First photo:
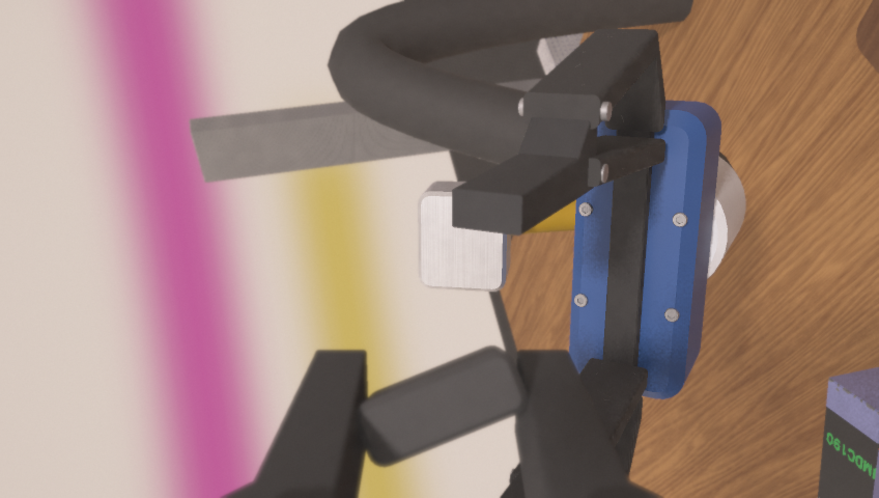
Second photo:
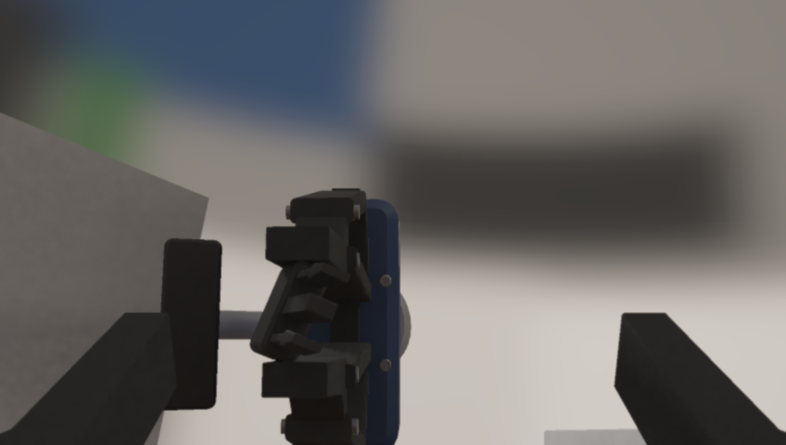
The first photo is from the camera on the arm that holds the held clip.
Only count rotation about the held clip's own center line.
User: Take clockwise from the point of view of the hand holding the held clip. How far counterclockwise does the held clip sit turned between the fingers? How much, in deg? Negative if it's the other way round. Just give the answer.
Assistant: +22
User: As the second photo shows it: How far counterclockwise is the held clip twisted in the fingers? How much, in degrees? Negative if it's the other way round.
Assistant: -22
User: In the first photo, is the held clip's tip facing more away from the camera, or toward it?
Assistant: Away
